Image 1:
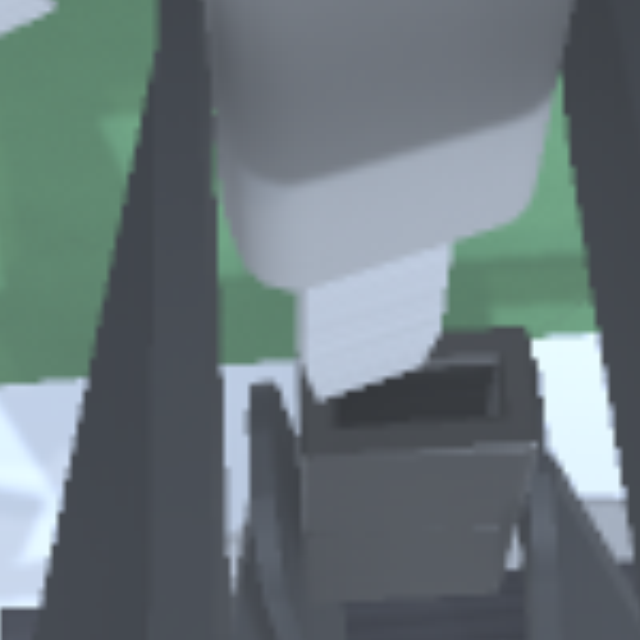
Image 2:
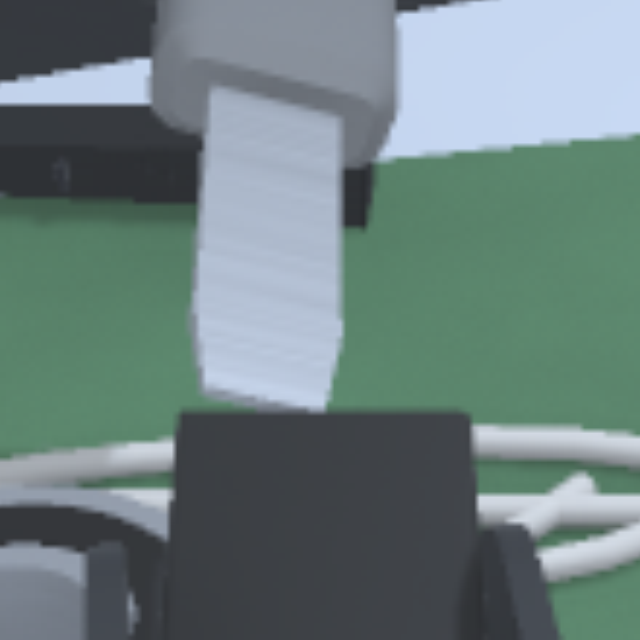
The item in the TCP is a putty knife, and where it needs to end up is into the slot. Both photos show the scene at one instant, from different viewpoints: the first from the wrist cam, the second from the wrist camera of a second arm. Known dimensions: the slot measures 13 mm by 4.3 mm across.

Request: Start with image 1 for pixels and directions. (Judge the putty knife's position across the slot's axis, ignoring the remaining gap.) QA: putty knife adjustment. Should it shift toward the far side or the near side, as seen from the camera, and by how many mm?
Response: Far side, 1.2 mm
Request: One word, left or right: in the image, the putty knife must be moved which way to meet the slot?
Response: right
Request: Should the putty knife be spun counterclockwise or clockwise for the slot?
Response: Clockwise
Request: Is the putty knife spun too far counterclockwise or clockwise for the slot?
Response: Counterclockwise
